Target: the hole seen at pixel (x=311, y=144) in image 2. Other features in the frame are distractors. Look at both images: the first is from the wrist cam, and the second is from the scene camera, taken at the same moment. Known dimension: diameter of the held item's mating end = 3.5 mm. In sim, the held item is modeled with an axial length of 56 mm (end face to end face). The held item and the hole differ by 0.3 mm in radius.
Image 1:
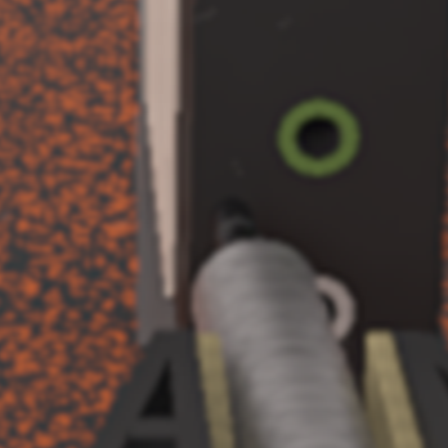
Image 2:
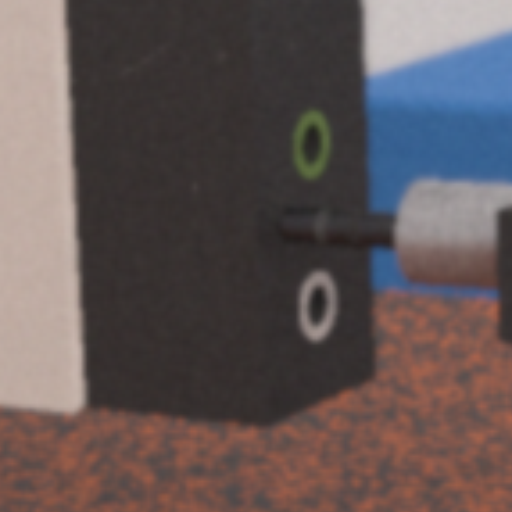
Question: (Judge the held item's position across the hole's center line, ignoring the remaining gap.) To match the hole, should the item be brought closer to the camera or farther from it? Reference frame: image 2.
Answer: Farther

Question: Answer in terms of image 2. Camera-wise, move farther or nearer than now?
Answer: Farther

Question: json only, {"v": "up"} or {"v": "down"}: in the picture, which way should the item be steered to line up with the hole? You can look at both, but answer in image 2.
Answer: {"v": "up"}

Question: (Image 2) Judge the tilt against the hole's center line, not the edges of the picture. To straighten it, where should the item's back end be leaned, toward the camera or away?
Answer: It should be leaned toward the camera.

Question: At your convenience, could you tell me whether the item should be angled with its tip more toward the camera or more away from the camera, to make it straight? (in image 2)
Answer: Away

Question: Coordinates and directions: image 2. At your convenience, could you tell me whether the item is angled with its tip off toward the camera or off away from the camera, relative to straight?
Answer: Toward
